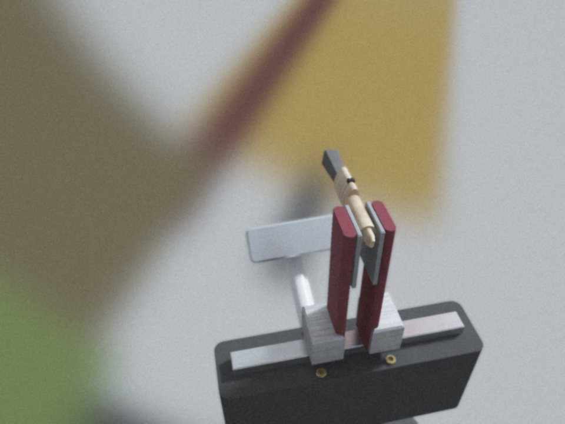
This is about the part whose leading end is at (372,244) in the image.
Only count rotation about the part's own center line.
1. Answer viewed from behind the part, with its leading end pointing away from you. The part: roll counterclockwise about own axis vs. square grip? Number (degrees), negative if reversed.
9
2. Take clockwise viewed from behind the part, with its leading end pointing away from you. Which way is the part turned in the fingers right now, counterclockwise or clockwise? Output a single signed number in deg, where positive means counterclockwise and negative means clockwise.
9
